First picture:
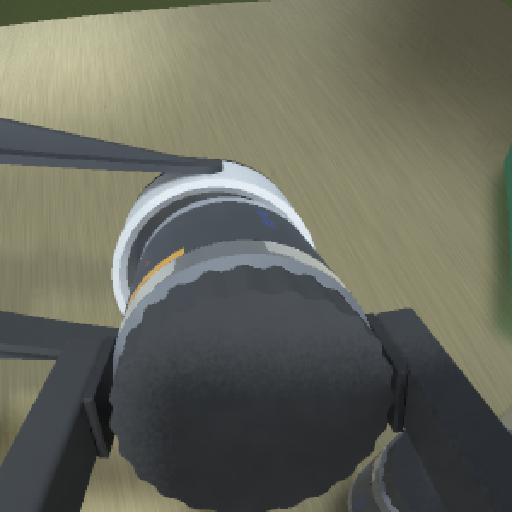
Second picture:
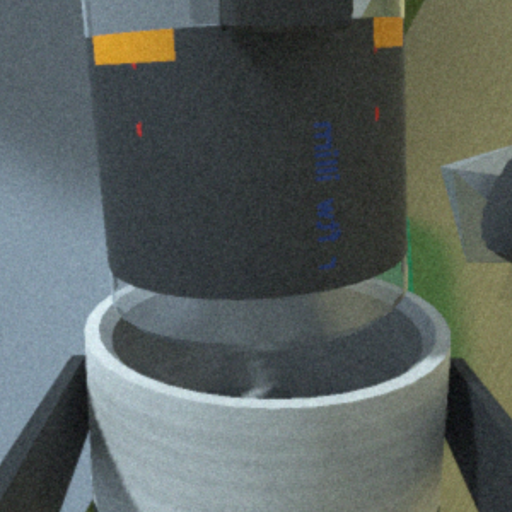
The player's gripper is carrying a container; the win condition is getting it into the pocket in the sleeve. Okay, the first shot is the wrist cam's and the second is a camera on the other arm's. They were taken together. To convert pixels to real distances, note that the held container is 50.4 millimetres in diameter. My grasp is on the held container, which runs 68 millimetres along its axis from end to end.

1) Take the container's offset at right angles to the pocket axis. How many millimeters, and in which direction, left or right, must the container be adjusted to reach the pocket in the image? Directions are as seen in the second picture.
1.2 mm, right

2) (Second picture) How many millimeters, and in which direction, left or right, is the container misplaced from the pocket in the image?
1.2 mm, left

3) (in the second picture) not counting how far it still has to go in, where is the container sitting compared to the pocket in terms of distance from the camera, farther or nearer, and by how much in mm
farther, 2.7 mm

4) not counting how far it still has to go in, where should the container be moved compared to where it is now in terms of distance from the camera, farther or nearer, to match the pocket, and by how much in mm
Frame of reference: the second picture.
nearer, 2.7 mm

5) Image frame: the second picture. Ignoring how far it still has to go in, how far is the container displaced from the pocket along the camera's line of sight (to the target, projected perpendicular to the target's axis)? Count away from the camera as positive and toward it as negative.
+2.7 mm

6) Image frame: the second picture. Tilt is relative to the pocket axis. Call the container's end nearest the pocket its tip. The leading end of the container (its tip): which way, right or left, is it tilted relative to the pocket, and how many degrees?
Right, 4°
